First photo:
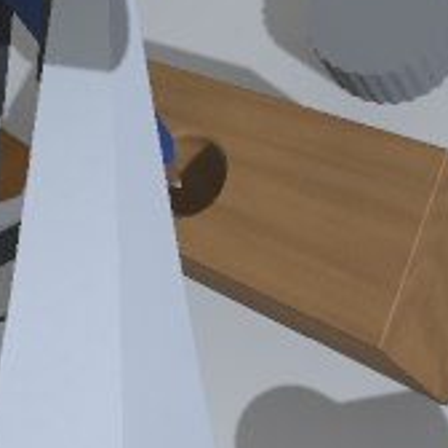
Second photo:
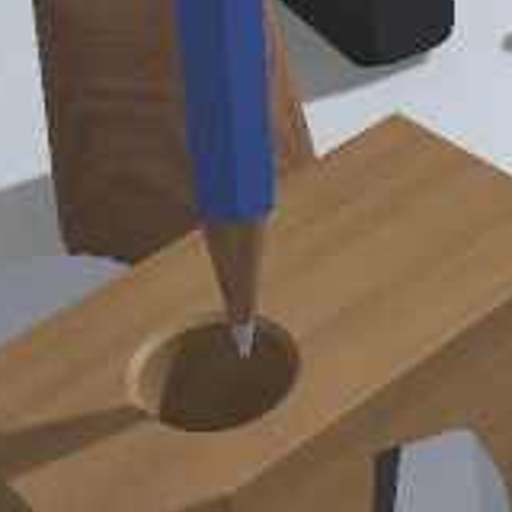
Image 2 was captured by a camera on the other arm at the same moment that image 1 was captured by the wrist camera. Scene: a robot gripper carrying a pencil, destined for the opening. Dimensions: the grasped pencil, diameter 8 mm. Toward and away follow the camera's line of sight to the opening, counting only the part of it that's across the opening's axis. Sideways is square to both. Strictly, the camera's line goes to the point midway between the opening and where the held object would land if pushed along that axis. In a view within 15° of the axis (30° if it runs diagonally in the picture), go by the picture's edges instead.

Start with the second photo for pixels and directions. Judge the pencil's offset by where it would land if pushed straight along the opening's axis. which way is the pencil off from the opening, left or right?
right
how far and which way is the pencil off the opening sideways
3.3 mm right
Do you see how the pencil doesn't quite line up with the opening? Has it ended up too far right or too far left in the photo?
It's ended up too far right.
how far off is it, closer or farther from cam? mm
closer, 1.9 mm
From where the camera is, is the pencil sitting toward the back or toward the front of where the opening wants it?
front
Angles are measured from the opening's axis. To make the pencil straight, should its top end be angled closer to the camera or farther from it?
It should be angled closer to the camera.
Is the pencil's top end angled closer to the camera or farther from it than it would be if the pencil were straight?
It's angled farther from the camera.
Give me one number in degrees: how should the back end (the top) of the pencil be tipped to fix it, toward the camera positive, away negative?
+8°
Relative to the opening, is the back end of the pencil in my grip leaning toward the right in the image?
Yes
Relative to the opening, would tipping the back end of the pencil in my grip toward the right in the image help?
No
